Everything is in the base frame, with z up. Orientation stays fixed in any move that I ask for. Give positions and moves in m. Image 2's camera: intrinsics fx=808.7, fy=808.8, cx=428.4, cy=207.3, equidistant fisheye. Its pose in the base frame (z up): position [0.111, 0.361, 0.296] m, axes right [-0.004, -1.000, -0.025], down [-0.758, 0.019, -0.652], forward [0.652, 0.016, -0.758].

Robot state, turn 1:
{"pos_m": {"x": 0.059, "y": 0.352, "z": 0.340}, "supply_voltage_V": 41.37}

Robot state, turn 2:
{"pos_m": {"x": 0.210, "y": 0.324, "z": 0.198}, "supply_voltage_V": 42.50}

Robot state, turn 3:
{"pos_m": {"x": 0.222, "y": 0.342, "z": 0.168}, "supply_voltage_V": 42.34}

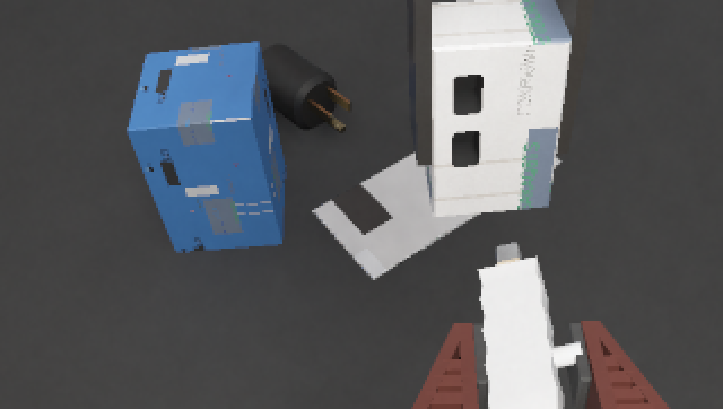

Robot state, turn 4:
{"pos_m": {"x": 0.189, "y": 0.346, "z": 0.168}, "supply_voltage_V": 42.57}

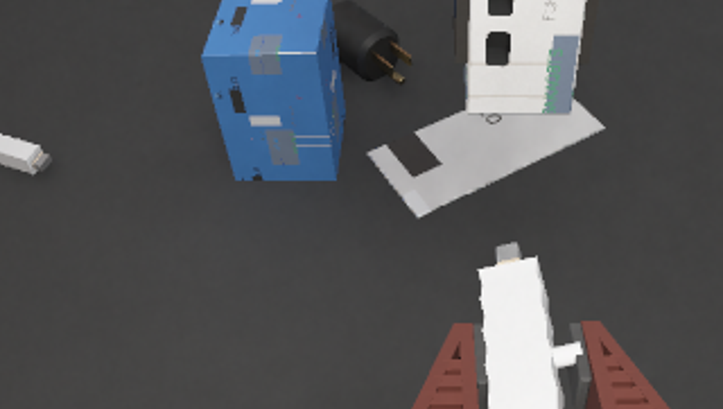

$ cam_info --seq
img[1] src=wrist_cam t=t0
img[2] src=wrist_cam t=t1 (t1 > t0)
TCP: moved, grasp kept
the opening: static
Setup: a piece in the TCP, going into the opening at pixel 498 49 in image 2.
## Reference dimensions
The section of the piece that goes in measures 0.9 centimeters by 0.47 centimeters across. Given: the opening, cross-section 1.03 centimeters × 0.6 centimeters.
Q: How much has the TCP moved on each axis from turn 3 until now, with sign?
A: {"x": -0.033, "y": 0.004, "z": 0.000}
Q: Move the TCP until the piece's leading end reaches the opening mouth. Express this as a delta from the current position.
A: {"x": 0.057, "y": -0.001, "z": 0.010}
